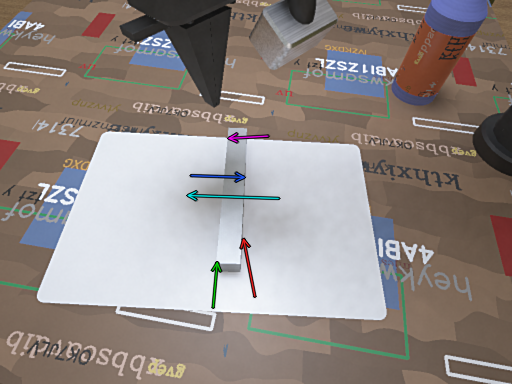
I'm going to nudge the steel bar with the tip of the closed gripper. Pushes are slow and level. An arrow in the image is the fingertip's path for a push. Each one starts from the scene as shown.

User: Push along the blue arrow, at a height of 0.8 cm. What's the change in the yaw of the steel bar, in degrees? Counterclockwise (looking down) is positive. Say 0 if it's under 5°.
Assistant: -19

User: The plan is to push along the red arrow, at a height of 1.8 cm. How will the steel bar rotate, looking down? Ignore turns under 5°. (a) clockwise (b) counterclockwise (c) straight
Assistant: c

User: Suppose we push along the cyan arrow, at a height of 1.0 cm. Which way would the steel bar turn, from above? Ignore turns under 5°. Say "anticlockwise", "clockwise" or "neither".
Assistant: clockwise
